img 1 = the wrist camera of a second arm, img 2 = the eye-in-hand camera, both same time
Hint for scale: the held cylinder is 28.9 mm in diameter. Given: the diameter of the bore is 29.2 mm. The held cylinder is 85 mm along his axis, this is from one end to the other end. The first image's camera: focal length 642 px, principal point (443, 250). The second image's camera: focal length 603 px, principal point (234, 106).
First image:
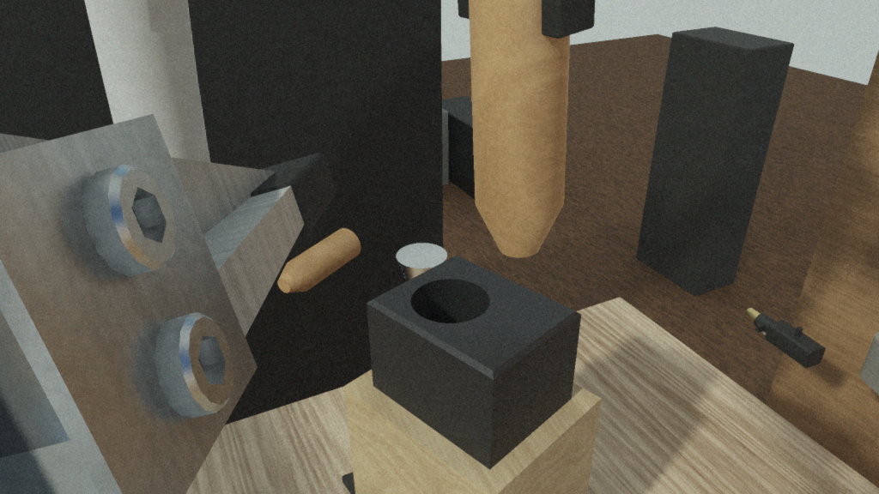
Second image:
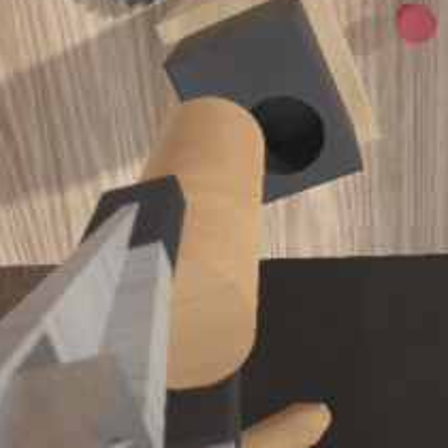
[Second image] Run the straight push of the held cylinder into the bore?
Not yet. Tilt the held cylinder's tail end 2° left and 3° to the near side, pivoting on its tip. Shift the held cylinder 21.4 mm right and 11.7 mm to the far side. Then push it straight in.
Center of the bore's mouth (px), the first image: (450, 300)
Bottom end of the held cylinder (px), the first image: (519, 248)
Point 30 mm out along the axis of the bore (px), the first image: (450, 227)
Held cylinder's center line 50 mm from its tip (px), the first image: (519, 102)
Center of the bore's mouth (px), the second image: (282, 136)
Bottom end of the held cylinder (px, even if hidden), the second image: (217, 120)
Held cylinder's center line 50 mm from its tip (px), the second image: (195, 212)
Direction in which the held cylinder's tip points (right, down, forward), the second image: [0.07, -0.39, 0.92]
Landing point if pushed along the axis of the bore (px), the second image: (226, 93)
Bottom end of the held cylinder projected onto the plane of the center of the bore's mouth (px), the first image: (515, 310)
